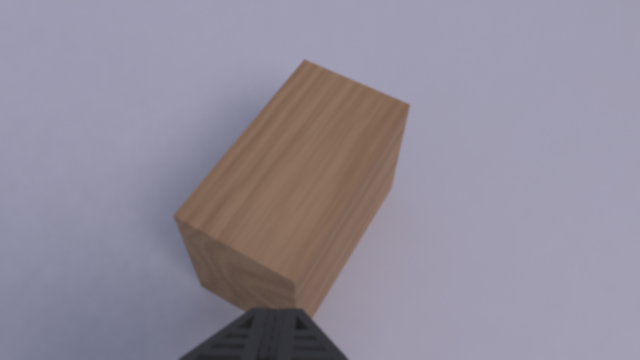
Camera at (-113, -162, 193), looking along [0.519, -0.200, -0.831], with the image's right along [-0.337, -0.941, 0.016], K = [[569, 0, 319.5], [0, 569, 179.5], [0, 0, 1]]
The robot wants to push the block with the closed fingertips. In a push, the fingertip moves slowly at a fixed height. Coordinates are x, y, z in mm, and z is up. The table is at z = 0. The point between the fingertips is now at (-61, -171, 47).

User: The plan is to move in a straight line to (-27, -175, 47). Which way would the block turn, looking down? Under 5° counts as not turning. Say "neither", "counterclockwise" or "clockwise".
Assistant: clockwise

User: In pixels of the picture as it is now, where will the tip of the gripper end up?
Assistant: (256, 212)

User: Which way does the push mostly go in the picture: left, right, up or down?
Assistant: up

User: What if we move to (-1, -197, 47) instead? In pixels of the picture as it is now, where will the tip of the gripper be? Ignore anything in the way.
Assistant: (299, 128)

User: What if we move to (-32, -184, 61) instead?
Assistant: (291, 193)
